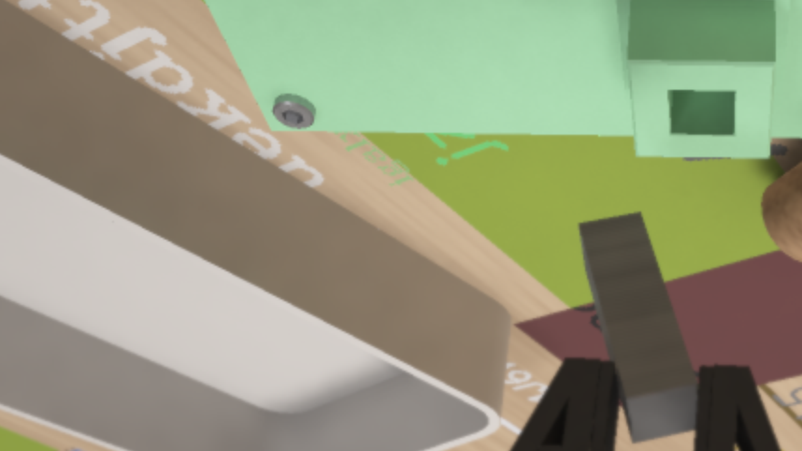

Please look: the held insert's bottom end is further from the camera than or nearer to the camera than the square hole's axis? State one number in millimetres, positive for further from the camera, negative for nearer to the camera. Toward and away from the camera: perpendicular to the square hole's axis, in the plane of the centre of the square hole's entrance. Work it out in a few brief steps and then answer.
Tip at [612, 240], square hole at [702, 113]
Gap along the axis ≈ 23.1 mm
Pushed straight in, it lands at [621, 96]
Its miss has a component of 12.4 px nearer to the camera
Scale that way ≈ 5.06 px/mm
Offset = 12.4 / 5.06 = 2.5 mm
So: -2.5

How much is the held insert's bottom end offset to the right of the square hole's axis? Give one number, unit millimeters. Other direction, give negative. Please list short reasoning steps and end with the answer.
Tip at [612, 240], square hole at [702, 113]
Gap along the axis ≈ 23.1 mm
Pushed straight in, it lands at [621, 96]
Its miss has a component of 81.2 px to the left
Scale that way ≈ 7.45 px/mm
Offset = 81.2 / 7.45 = 10.9 mm
So: -10.9

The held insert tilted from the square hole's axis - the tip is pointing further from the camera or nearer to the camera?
further

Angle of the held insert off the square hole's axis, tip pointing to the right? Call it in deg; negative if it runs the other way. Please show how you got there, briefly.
Tip at [612, 240]
20 mm back along its center line: [646, 353]
If it were straight, that would be at [603, 382]
The difference has a component of 42.7 px to the right
At about 8.72 px/mm, that's 42.7 / 8.72 = 4.9 mm
Its rear end leans asin(4.9 / 20) = 14° that way, so its tip points to the left
So: -14
